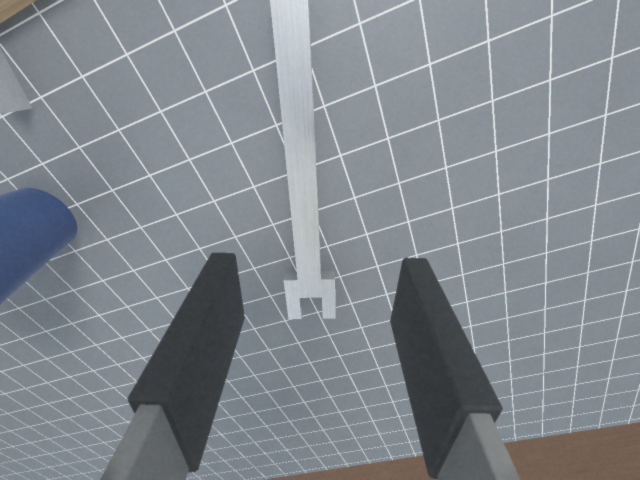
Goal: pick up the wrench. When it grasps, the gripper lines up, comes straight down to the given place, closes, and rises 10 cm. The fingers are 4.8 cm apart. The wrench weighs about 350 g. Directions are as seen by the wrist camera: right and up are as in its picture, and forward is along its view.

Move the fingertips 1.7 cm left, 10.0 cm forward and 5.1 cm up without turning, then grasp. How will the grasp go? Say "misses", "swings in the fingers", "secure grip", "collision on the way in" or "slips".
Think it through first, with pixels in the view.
Open fingertips: (255, 183) and (329, 185)
Their height above the table: 0.5 cm
Way in: clear.
The fingers overlap it by 0.5 cm from their tips.
Width at the pads: 1.9 cm
Once gripped, the pads press on it head-on.
Weight: about 350 g
Center of mass: (304, 210), 1.8 cm horizontally from the middle of where it's gripped
The pads can hold that.
Answer: secure grip

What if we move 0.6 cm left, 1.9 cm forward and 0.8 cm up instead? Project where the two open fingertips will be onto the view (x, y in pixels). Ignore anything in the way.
(238, 259) and (366, 263)

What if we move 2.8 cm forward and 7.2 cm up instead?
(259, 100) and (377, 103)
